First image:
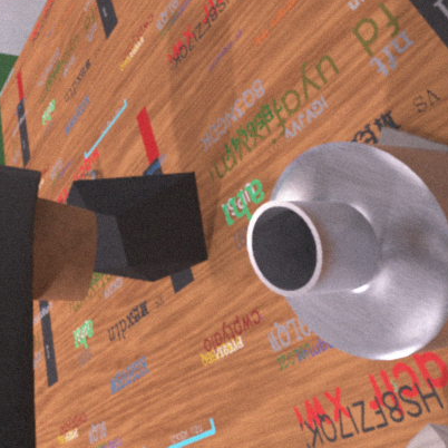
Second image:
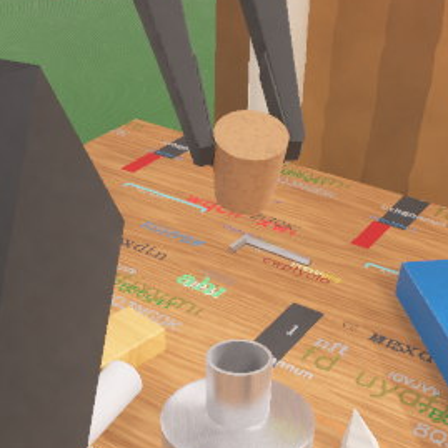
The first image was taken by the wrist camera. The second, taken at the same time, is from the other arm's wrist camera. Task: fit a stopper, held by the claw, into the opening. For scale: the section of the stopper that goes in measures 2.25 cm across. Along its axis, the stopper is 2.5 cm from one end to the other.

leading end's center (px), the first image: (87, 254)
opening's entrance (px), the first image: (282, 247)
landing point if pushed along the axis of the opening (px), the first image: (281, 246)
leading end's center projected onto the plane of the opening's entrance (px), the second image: (238, 357)
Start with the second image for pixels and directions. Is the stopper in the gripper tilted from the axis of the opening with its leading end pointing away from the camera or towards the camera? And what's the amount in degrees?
away, 23 deg
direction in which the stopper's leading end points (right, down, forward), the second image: [-0.06, 0.54, 0.84]
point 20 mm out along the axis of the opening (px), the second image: (240, 312)
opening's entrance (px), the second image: (239, 356)
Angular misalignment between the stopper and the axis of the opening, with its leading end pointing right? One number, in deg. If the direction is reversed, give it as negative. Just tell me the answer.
-4
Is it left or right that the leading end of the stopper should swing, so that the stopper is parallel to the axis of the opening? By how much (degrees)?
right, 4 deg
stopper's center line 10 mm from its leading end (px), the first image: (45, 249)
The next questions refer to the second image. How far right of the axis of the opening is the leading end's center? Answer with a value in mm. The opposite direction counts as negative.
-0.2
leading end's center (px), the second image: (243, 193)
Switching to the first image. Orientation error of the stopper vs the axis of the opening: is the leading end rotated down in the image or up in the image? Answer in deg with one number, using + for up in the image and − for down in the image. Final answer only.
-10
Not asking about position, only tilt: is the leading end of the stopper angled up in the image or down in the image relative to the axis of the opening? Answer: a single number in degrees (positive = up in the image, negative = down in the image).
-10
